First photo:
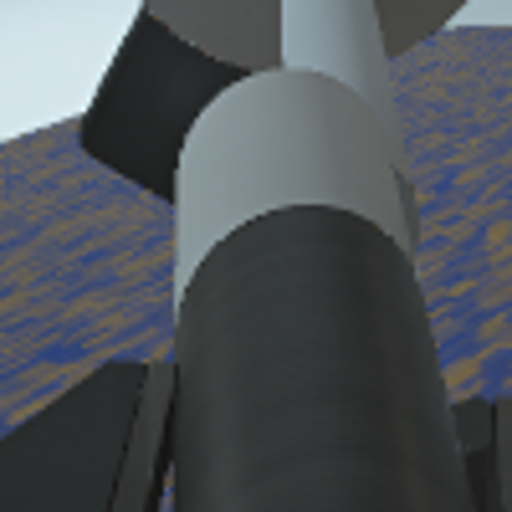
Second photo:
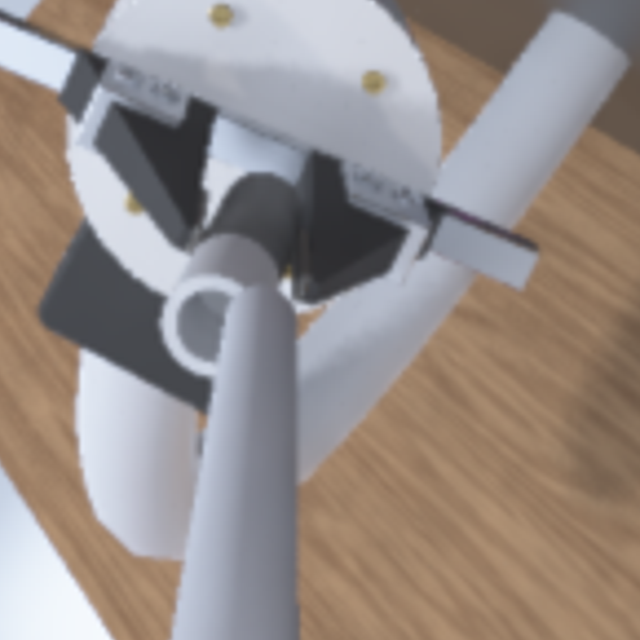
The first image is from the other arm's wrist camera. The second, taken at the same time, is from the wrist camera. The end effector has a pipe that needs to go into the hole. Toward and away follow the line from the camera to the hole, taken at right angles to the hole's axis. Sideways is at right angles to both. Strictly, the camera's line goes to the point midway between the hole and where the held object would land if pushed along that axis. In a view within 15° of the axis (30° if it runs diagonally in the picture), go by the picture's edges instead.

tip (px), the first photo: (352, 226)
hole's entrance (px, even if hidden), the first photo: (284, 175)
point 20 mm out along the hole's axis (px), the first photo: (268, 36)
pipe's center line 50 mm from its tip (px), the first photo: (328, 13)
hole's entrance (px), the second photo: (212, 326)
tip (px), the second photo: (261, 321)
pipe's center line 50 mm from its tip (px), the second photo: (247, 497)
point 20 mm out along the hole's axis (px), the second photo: (182, 396)
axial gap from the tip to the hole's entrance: 3.9 mm
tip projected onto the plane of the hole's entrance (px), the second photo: (265, 309)
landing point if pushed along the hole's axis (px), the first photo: (358, 261)

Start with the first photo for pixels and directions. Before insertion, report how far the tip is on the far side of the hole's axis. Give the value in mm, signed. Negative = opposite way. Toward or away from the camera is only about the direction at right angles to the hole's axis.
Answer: 7.1

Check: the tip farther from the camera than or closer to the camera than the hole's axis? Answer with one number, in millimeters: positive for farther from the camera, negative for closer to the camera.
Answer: 7.1

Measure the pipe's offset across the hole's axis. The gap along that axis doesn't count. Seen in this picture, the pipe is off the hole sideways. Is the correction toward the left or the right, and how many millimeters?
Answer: Toward the left, 4.3 mm

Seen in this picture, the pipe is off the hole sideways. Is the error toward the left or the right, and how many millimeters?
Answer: Toward the right, 4.3 mm

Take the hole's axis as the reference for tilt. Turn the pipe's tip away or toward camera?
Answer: away

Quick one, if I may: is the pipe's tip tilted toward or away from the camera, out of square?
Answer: Toward

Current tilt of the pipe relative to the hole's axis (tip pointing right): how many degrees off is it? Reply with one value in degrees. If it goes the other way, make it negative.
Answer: -2

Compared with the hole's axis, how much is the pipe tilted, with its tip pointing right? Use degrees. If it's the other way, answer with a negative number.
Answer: -2

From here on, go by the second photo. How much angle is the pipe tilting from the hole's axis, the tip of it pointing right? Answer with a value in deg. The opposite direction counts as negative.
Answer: -5

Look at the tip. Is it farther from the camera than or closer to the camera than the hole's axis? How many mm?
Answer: closer, 5.6 mm
